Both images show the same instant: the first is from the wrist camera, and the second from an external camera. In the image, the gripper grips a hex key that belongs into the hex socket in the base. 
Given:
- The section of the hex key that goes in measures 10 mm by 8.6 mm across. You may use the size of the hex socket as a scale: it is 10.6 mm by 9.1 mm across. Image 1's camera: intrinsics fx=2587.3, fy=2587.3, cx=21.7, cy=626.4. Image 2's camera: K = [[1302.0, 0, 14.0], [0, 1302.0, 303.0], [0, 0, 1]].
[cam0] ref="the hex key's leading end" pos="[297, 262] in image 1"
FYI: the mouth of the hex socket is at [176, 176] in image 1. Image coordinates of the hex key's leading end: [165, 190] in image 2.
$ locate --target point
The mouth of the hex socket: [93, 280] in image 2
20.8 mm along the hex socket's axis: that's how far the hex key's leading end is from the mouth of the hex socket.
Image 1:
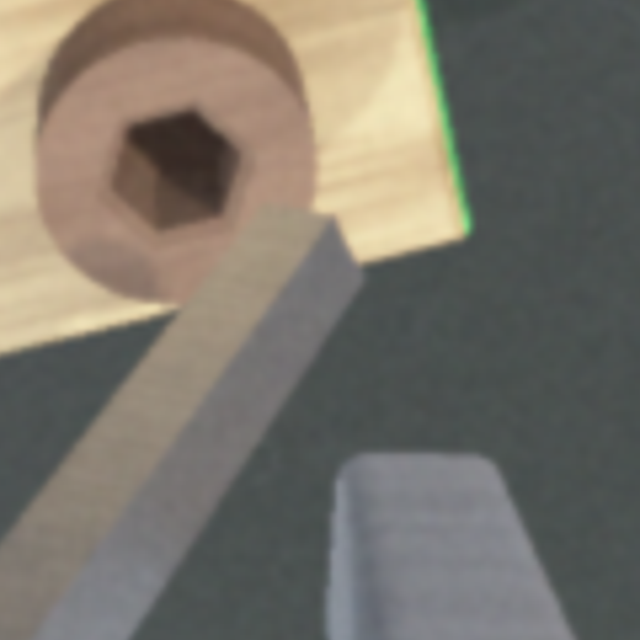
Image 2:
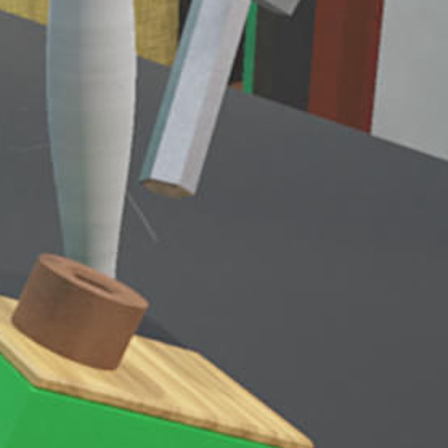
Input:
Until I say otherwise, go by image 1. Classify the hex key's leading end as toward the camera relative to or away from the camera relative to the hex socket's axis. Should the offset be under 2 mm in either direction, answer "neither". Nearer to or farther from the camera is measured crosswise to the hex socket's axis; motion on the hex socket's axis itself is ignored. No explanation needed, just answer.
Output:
neither

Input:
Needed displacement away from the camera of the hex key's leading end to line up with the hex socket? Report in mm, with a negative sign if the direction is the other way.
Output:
1

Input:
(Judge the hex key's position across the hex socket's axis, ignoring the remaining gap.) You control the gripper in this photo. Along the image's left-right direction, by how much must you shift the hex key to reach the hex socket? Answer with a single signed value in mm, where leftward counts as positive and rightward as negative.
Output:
+8 mm

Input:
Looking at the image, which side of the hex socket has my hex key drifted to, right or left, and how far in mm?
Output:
Right, 8 mm

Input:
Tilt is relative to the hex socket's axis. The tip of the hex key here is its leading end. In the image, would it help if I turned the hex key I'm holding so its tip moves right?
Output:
No

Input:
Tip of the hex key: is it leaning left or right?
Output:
Right.

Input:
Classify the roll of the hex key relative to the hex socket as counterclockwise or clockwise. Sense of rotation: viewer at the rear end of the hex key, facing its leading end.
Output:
clockwise

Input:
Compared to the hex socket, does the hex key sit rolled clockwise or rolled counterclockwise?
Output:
clockwise
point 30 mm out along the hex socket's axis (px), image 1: [188, 348]
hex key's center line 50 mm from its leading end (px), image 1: [33, 633]
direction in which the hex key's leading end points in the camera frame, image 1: [0.37, -0.51, 0.78]
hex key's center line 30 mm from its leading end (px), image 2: [212, 31]
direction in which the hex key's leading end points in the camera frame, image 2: [-0.29, 0.95, -0.12]
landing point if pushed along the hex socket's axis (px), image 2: [115, 297]
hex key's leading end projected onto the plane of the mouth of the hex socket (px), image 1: [279, 150]

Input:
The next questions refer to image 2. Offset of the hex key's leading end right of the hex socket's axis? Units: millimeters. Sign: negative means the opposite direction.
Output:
5

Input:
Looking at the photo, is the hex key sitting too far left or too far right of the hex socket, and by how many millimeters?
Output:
Too far right, 5 mm
